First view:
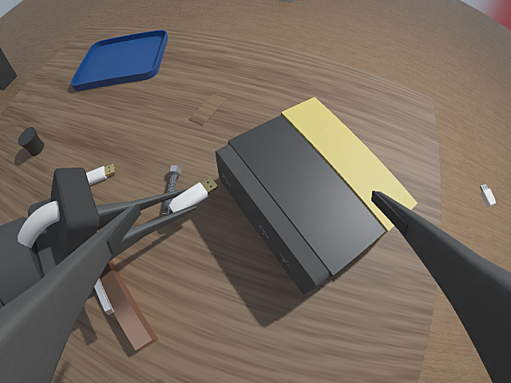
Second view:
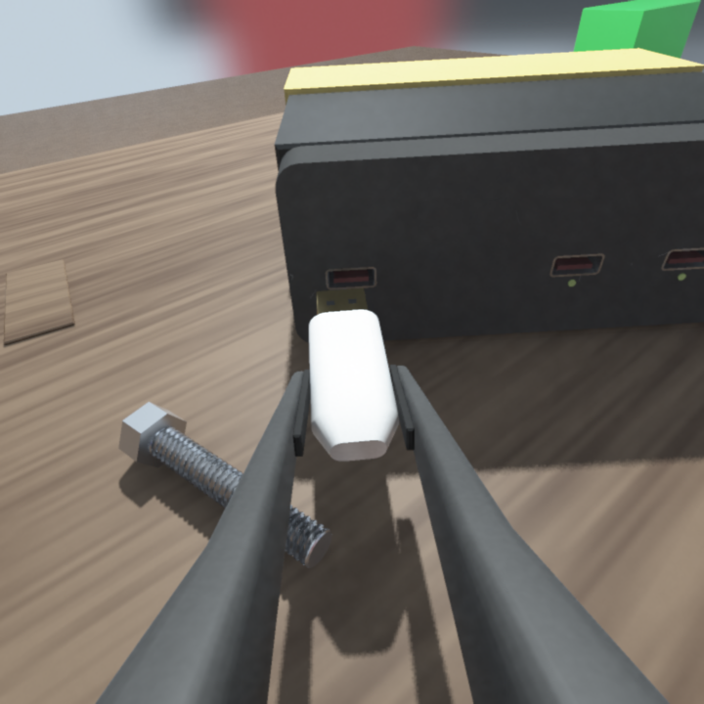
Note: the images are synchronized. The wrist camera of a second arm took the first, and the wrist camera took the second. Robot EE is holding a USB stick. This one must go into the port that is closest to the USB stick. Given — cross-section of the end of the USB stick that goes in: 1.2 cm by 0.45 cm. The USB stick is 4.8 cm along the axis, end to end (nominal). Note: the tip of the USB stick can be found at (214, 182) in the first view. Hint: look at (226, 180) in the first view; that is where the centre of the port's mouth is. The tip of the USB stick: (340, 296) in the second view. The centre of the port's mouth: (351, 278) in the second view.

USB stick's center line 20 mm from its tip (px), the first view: (197, 193)
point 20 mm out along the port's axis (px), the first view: (208, 190)
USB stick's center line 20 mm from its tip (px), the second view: (346, 347)
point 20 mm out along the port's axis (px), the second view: (354, 321)
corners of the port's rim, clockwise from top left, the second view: (327, 271), (374, 268), (374, 285), (328, 288)
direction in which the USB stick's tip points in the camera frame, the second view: [-0.08, -0.66, 0.75]
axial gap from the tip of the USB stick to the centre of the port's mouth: 10.9 mm
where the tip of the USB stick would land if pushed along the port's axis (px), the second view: (339, 274)
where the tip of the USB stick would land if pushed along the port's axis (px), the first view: (224, 176)

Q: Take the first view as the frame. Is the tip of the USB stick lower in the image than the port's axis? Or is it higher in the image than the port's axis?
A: higher

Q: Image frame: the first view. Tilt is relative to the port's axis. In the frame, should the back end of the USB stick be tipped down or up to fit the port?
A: up

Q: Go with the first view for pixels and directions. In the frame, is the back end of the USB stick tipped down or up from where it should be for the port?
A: down

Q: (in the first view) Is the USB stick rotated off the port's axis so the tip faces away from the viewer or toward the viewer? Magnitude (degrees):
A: 0°

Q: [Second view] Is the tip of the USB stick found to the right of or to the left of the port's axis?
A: left

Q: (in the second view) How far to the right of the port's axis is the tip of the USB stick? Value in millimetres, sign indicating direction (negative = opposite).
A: -3.1
